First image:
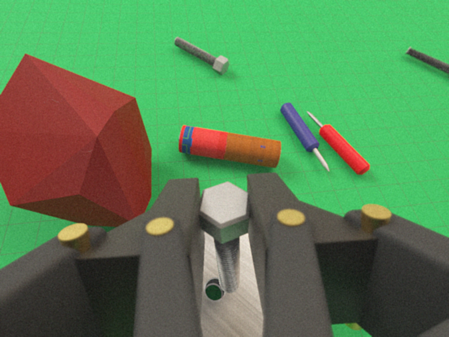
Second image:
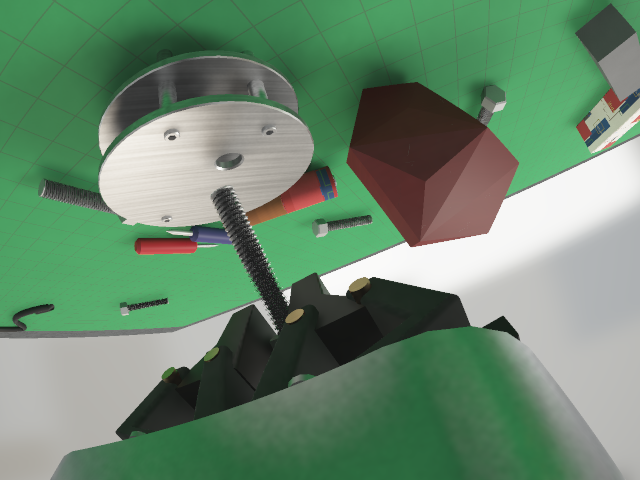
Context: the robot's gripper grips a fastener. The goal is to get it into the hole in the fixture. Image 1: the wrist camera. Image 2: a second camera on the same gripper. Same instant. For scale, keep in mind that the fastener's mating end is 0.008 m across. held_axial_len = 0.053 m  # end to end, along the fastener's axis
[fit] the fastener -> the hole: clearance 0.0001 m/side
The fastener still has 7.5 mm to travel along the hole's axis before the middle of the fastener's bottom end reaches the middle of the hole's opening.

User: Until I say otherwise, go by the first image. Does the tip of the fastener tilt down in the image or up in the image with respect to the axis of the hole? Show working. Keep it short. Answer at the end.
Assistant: Tip at [229, 282]
50 mm back along its center line: [224, 209]
If it were straight, that would be at [252, 250]
The difference has a component of 42.3 px up in the image
At about 4.02 px/mm, that's 42.3 / 4.02 = 10.5 mm
Its rear end leans asin(10.5 / 50) = 12° that way, so its tip points down in the image
Answer: down

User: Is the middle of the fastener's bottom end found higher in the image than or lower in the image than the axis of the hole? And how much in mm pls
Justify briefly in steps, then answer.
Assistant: Tip at [229, 282], hole at [215, 289]
Gap along the axis ≈ 7.5 mm
Pushed straight in, it lands at [227, 285]
Its miss has a component of 3.7 px up in the image
Scale that way ≈ 2.65 px/mm
Offset = 3.7 / 2.65 = 1.4 mm
Answer: 1.4 mm higher

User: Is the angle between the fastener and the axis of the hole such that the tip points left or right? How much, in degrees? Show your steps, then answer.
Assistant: Tip at [229, 282]
50 mm back along its center line: [224, 209]
If it were straight, that would be at [252, 250]
The difference has a component of 25.7 px left
At about 4.09 px/mm, that's 25.7 / 4.09 = 6.3 mm
Its rear end leans asin(6.3 / 50) = 7° that way, so its tip points right
Answer: 7° right

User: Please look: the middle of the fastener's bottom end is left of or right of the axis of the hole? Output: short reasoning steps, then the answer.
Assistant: Tip at [229, 282], hole at [215, 289]
Gap along the axis ≈ 7.5 mm
Pushed straight in, it lands at [227, 285]
Its miss has a component of 12.6 px right
Scale that way ≈ 2.41 px/mm
Offset = 12.6 / 2.41 = 5.2 mm
Answer: right
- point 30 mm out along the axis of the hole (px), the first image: [220, 276]
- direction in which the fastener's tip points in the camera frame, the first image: [0.04, 0.69, 0.72]
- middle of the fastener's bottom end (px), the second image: [221, 191]
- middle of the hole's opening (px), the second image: [229, 161]
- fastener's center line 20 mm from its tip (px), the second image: [249, 251]
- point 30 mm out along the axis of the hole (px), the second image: [253, 254]
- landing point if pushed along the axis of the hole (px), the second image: [216, 170]

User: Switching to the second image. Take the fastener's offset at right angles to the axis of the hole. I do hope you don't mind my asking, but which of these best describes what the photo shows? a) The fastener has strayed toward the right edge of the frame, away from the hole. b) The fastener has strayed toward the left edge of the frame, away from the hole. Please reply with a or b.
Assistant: b

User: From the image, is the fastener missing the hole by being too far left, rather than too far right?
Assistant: Yes
